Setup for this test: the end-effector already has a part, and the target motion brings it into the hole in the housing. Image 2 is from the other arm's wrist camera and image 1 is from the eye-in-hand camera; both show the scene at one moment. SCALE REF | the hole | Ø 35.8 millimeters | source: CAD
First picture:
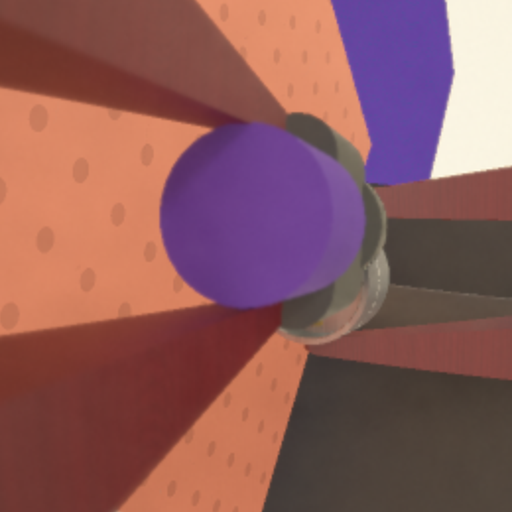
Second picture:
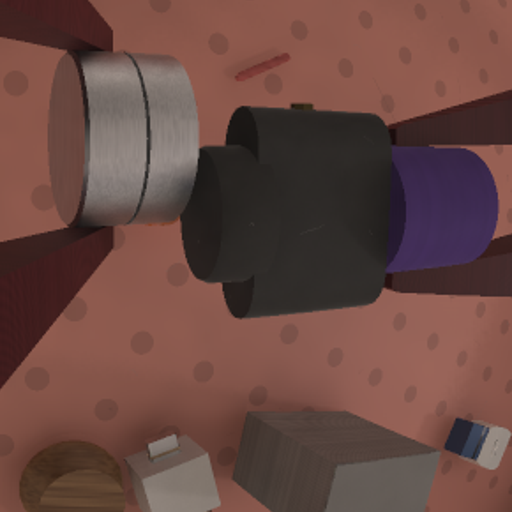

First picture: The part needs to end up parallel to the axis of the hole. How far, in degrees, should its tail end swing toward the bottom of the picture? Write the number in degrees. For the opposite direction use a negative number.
+1
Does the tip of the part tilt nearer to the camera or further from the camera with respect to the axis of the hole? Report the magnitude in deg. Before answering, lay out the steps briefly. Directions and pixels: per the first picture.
If it were straight, the part would be seen about 20° from end-on
It's seen about 12° from end-on
Its tail end leans 20 - 12 = 8° nearer to the camera, so its tip points further from the camera
Answer: 8 degrees further
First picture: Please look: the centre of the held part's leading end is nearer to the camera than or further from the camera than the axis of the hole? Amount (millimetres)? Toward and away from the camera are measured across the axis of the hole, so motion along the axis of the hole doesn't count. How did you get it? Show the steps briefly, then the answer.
The first picture: tip at [335, 225], hole at [306, 280]
The second picture: tip at [199, 214], hole at [162, 138]
Let g be the gap along the axis, d the offset away from the first picture's camera, and s the offset downward in the first picture
s ≈ -15.4 mm
In the first picture it looks -11.7 mm out along the axis: 0.39 g + 0.92 d + 0.09 s = -11.7
In the second picture it looks 8.2 mm out along the axis: 0.93 g - 0.37 d + 0.06 s = 8.2
Solving: g = 4.6 mm, d = -13.2 mm
Answer: 13.2 mm nearer
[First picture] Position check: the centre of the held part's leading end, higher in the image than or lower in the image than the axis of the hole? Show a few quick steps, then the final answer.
Tip at [335, 225], hole at [306, 280]
Gap along the axis ≈ 4.5 mm
Pushed straight in, it lands at [340, 225]
Its miss has a component of 50.7 px toward the top of the picture
Scale that way ≈ 3.29 px/mm
Offset = 50.7 / 3.29 = 15.4 mm
Answer: Higher
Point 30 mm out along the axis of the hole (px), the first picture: [264, 289]
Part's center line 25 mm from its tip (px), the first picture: [314, 223]
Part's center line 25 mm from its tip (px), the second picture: [297, 212]
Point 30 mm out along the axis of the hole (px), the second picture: [269, 138]
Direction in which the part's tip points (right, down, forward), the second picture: [-0.96, -0.03, -0.28]
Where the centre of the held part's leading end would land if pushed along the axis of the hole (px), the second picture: [181, 215]
